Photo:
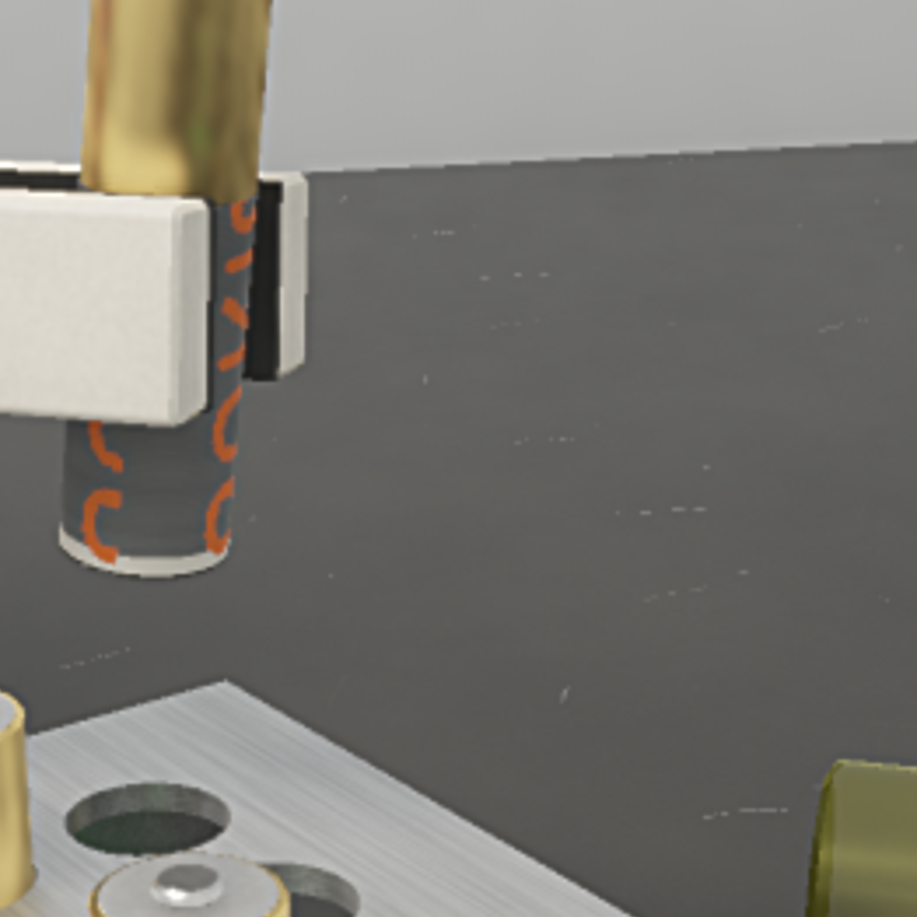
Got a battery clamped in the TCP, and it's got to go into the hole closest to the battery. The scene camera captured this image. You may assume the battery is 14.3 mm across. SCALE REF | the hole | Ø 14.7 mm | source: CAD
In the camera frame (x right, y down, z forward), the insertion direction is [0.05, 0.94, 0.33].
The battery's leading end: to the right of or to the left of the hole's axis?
Right
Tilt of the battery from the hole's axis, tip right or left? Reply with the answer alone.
Left
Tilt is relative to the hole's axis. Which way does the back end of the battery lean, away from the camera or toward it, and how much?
Toward the camera, 2 degrees.
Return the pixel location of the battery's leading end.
(143, 549)
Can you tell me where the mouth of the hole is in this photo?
(147, 818)
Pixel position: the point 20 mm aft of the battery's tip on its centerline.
(158, 323)
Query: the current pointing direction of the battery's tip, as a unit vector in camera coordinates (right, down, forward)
[-0.06, 0.93, 0.37]
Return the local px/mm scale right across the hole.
11.4
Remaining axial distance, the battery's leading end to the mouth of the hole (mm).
25.6 mm
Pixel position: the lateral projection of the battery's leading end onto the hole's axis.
(134, 545)
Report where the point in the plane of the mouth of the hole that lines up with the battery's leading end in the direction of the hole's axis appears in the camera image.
(156, 823)
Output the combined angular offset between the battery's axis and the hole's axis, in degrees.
7
